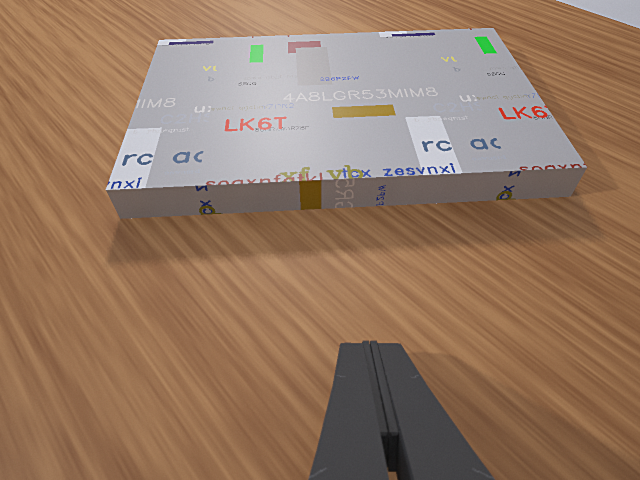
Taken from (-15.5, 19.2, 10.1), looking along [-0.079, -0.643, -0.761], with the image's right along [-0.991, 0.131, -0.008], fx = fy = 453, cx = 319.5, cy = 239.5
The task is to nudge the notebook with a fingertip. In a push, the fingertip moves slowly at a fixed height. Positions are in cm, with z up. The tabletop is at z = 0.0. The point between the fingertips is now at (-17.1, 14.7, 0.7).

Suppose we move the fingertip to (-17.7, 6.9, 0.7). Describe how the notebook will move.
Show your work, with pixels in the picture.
The push goes from (369, 354) to (339, 139).
In the picture, it goes mostly up.
The center of mass is at (337, 107).
The push's line passes through the center of mass.
Pushing up, through the center of mass, slides it with almost no turn.
Answer: It slides along with almost no turn.

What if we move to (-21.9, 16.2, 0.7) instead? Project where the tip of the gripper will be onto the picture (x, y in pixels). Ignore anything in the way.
(603, 390)
